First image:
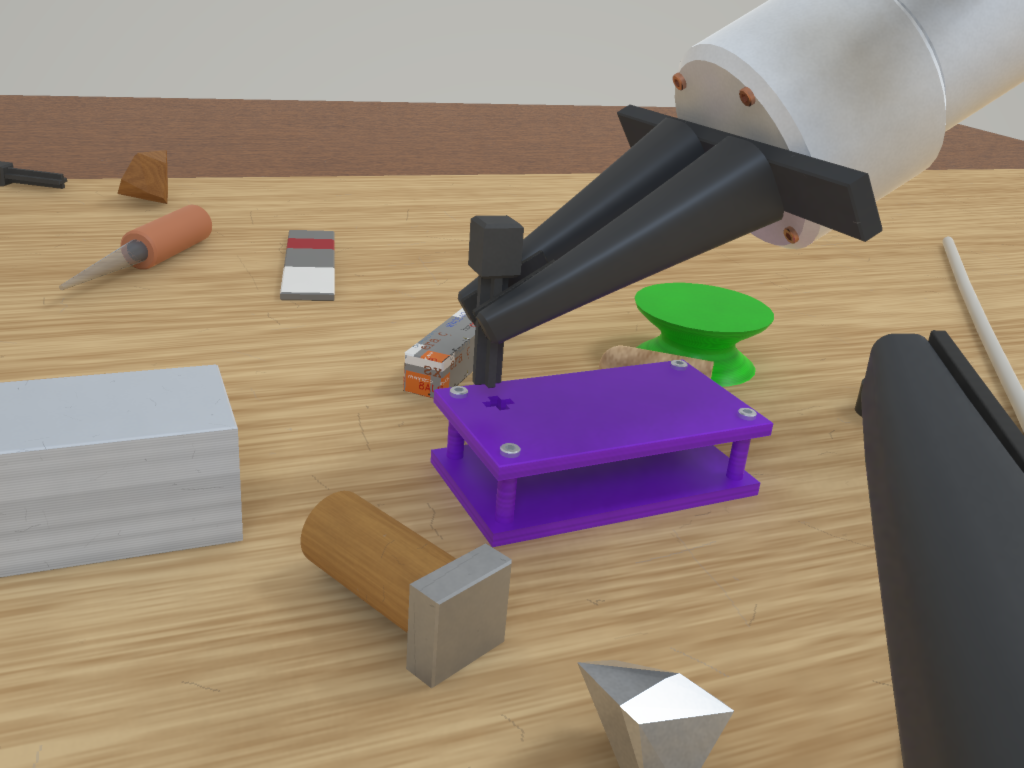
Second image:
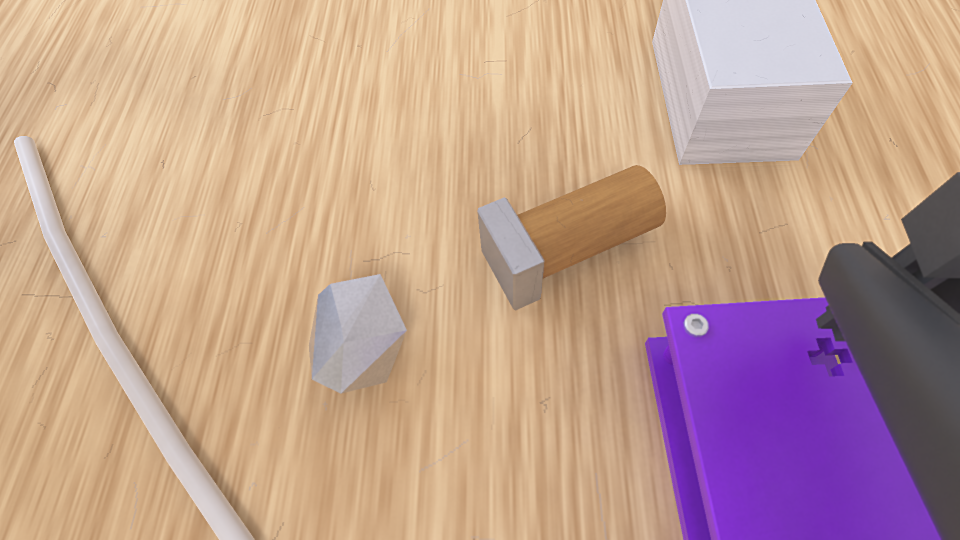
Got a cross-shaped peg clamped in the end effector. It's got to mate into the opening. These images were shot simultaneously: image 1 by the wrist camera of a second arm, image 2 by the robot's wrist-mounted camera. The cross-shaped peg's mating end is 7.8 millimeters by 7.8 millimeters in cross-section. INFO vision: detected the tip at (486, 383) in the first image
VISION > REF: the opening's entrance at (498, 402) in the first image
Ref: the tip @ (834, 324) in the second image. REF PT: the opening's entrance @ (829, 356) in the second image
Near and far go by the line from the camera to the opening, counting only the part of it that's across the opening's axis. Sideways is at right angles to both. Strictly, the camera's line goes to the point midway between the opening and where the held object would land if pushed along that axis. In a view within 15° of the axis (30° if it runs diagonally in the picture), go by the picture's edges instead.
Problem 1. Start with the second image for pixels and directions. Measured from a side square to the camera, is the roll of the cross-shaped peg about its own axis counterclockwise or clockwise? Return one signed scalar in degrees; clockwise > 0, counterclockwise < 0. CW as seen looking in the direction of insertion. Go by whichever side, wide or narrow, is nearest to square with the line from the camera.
32.6

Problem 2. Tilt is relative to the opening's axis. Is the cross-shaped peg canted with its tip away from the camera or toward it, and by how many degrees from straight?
Tip toward the camera, 1.9°

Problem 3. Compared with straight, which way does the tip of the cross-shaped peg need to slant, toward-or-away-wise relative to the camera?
Away from the camera

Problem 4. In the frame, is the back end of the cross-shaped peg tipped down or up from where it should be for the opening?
down

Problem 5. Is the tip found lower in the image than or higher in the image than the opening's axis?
Higher

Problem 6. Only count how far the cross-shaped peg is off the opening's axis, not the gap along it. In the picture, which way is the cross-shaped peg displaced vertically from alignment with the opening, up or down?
Up
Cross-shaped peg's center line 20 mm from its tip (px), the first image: (491, 315)
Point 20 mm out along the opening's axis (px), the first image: (503, 338)
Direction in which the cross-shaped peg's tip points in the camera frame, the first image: [-0.07, 0.92, 0.38]
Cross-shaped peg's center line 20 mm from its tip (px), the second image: (895, 283)
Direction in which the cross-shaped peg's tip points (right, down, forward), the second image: [0.01, 0.47, 0.88]
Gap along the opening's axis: 7.2 mm
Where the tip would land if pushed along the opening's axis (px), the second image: (818, 337)
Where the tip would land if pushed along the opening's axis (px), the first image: (484, 406)

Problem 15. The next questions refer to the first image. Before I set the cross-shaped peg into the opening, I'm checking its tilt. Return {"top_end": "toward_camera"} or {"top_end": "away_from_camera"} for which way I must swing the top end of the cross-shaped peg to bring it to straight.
{"top_end": "toward_camera"}

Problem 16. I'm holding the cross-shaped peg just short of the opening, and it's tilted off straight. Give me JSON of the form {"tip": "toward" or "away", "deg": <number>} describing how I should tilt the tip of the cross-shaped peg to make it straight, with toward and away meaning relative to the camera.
{"tip": "away", "deg": 2.4}
